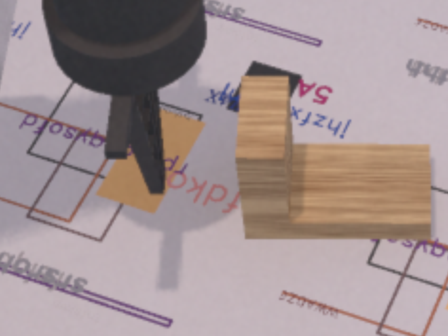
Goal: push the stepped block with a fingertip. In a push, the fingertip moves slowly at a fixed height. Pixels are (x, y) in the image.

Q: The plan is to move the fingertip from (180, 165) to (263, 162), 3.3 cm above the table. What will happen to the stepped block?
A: It slides along with almost no turn.
